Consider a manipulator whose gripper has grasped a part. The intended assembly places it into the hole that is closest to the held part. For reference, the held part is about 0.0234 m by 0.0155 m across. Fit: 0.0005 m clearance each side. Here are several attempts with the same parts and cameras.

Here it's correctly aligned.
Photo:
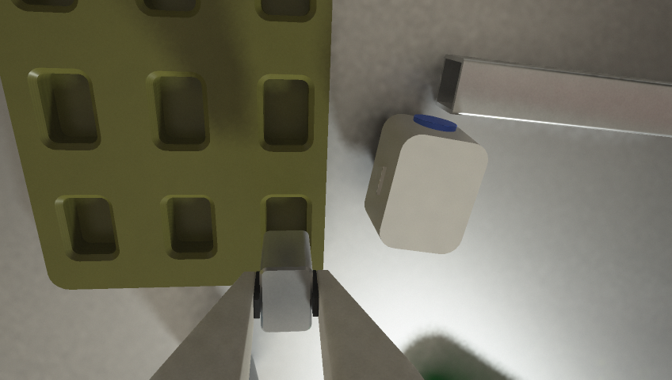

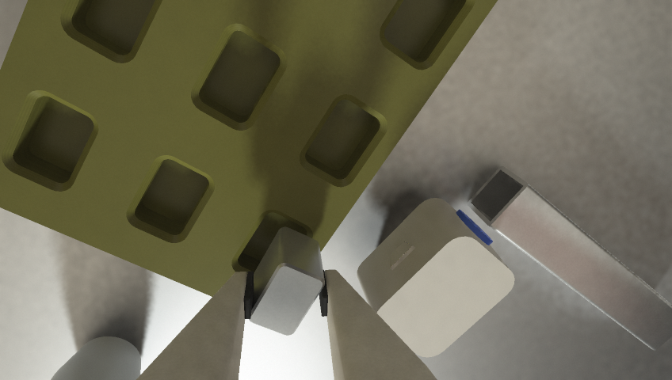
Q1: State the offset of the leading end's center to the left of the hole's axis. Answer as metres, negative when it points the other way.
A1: -0.005
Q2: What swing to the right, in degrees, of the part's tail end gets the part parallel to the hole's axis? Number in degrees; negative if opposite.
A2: +1.6
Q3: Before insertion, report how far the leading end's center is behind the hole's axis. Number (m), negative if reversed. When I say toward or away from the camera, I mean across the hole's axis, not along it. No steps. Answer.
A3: +0.002
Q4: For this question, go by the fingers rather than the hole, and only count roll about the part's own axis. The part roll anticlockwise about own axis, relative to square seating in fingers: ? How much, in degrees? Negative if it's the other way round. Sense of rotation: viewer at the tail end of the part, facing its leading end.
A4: -27.6
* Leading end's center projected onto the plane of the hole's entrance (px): [286, 254]

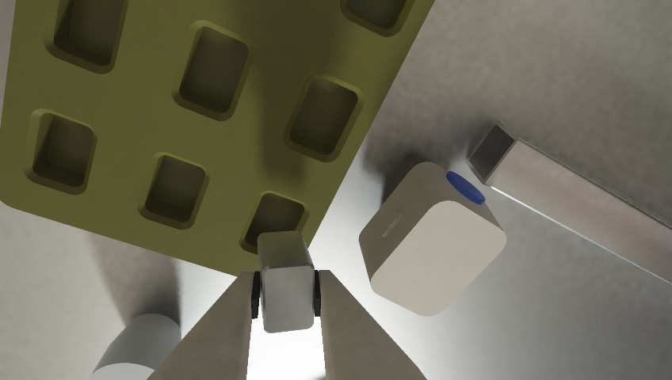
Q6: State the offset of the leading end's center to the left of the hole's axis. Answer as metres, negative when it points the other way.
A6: -0.004
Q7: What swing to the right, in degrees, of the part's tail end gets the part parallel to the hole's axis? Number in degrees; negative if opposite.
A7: -8.2
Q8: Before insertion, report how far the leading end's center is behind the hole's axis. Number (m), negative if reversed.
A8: +0.004
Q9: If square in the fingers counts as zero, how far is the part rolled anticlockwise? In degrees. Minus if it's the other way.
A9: +0.5
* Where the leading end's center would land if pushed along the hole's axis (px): [282, 237]
